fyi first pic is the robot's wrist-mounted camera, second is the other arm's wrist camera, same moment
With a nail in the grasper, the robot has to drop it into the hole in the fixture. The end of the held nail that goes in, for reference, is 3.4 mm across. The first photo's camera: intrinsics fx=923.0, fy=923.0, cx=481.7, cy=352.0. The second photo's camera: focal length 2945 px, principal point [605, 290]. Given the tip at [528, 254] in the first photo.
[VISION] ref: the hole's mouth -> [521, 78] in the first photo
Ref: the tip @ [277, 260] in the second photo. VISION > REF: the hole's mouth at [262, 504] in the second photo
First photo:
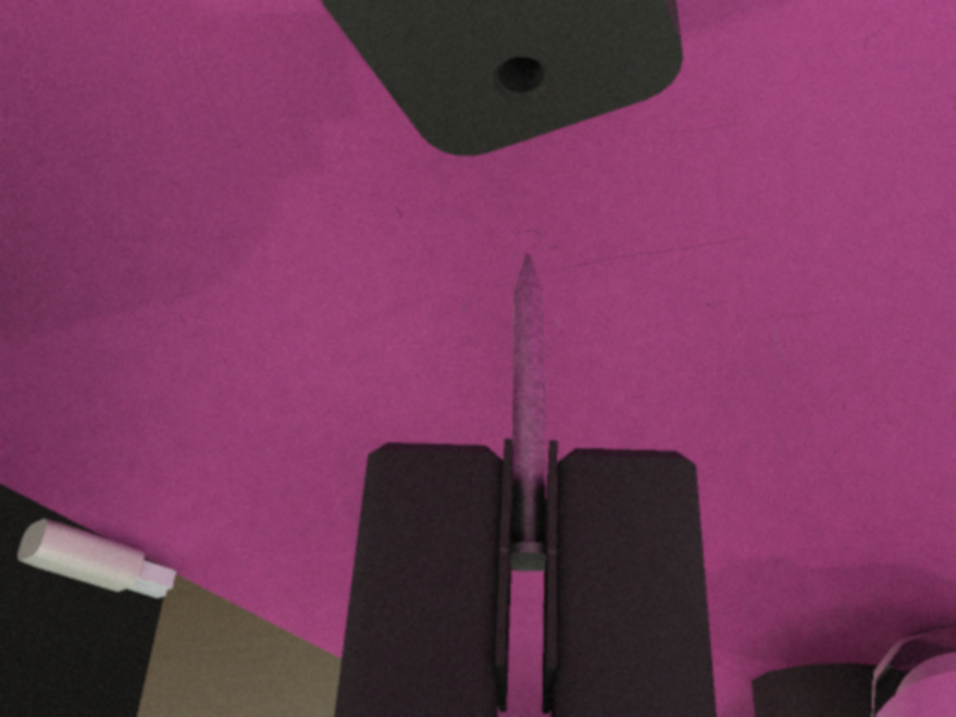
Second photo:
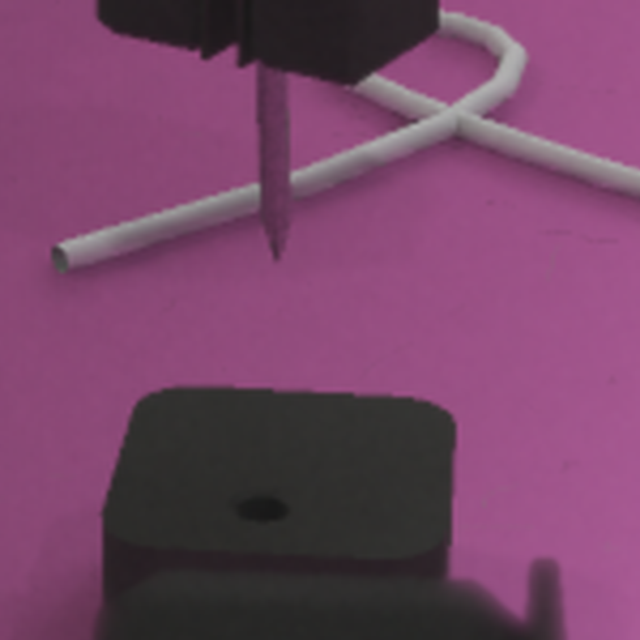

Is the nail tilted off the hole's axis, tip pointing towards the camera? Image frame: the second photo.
No
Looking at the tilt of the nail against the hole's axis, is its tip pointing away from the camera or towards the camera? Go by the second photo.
Away
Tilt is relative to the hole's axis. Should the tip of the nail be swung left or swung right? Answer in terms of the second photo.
It should be swung left.
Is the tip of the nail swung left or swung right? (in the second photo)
It's swung right.
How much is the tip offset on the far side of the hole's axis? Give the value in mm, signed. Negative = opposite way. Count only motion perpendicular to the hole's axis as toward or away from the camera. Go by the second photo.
-0.2
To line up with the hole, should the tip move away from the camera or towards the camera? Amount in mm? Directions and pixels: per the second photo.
0.2 mm away
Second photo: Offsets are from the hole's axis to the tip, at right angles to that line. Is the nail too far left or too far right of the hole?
right
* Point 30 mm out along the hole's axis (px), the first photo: [517, 256]
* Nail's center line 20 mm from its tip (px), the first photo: [528, 415]
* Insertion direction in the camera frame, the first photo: [0.04, -0.84, 0.54]
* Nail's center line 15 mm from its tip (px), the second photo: [273, 137]
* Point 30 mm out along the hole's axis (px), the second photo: [265, 260]
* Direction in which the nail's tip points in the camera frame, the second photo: [-0.03, 0.85, 0.52]
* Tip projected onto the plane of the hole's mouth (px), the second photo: [274, 505]
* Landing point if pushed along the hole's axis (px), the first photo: [530, 76]
